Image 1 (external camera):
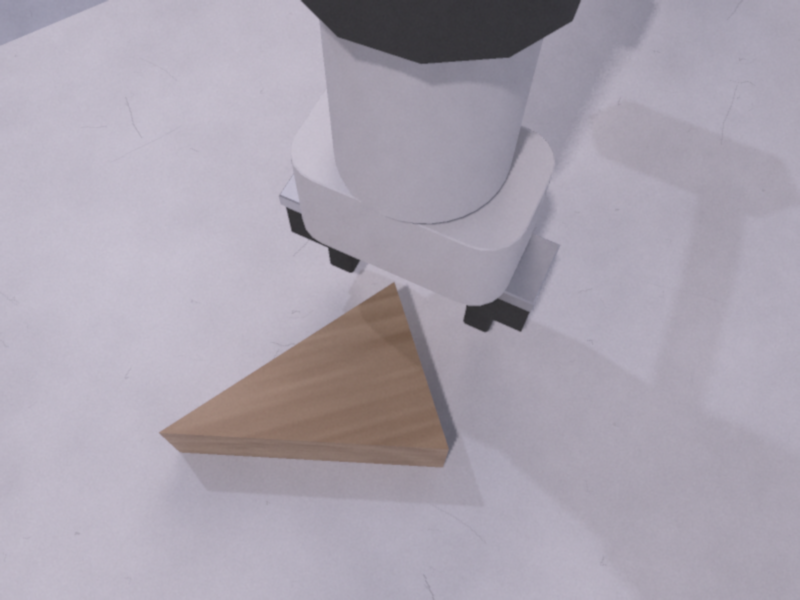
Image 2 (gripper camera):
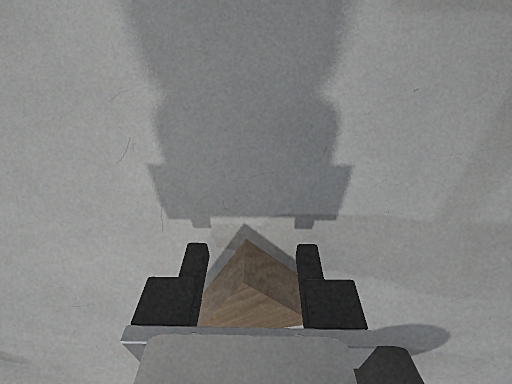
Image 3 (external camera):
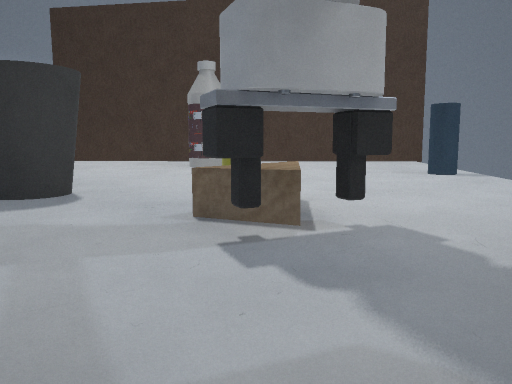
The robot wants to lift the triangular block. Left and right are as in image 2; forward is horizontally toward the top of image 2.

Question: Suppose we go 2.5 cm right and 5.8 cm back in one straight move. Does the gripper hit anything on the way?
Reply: Yes
